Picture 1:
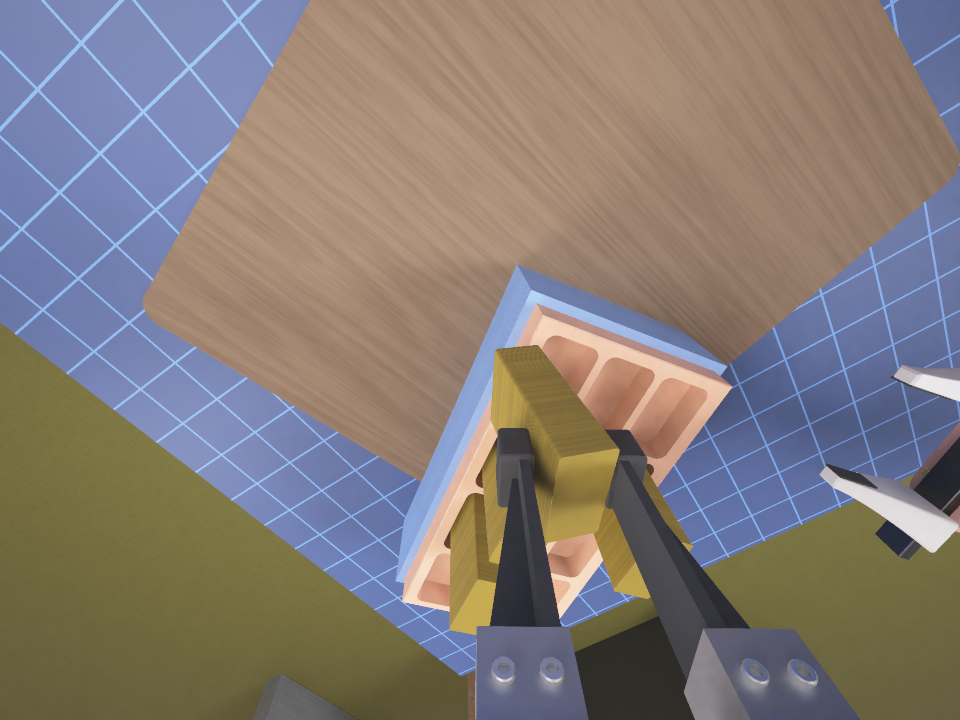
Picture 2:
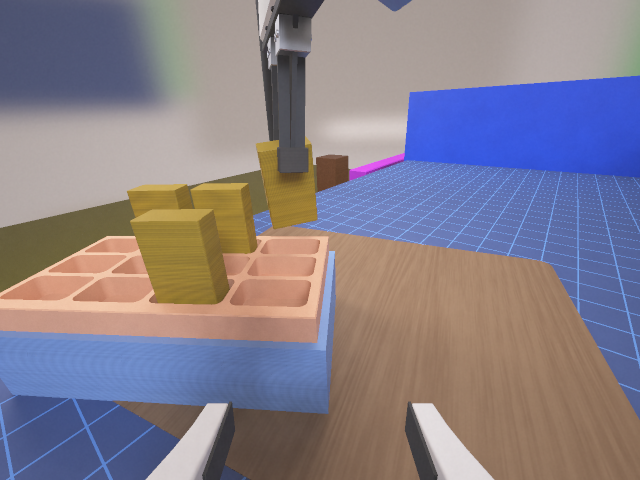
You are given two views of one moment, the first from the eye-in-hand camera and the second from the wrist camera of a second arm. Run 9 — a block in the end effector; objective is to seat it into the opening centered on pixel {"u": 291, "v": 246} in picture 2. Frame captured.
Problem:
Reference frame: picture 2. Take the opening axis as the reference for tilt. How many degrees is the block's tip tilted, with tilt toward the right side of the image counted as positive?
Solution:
3°
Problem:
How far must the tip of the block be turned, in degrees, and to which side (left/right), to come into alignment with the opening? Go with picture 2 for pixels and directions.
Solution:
3 degrees, left
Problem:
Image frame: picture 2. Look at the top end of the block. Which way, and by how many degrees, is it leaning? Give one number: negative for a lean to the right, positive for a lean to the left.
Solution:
+3°
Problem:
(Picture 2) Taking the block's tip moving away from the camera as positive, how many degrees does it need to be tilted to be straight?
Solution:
-12°
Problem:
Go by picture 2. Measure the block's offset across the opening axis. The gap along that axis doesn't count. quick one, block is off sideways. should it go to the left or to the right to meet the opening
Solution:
to the left
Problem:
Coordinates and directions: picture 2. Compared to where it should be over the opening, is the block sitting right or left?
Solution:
right
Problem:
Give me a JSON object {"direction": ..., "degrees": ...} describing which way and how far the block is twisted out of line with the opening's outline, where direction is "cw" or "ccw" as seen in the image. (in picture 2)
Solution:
{"direction": "ccw", "degrees": 21}
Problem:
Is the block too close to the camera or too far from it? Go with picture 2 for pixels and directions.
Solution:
Too far
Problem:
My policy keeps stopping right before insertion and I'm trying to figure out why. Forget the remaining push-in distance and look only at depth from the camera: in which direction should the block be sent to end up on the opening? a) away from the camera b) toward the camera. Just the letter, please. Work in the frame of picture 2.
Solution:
b
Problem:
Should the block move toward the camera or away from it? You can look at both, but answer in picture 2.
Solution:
toward
